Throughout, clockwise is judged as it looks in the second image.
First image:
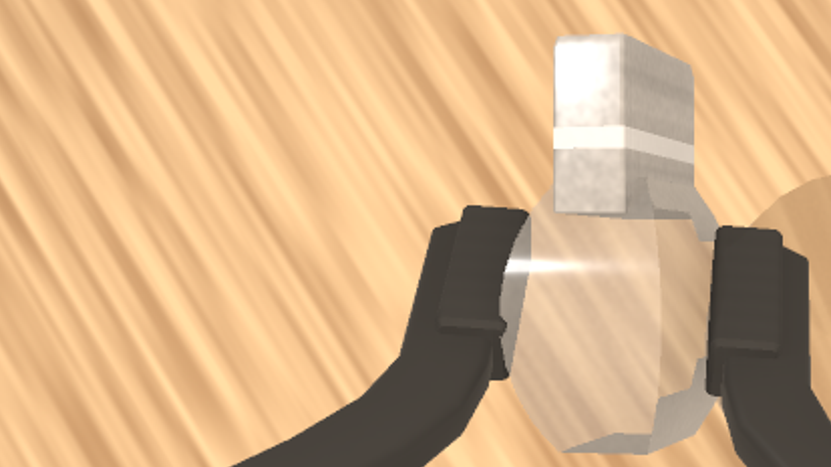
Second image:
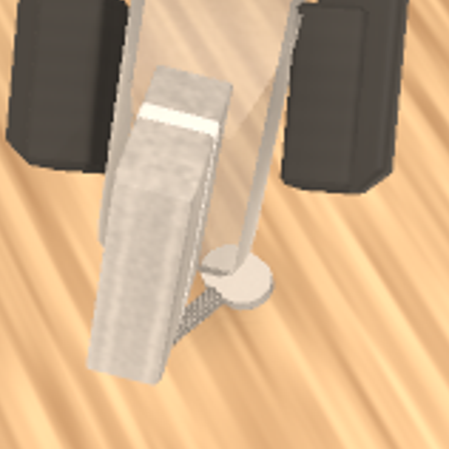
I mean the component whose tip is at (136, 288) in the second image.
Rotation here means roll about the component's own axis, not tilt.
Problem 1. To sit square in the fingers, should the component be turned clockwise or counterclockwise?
counterclockwise
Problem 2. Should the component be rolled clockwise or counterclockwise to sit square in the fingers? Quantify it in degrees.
counterclockwise, 16°
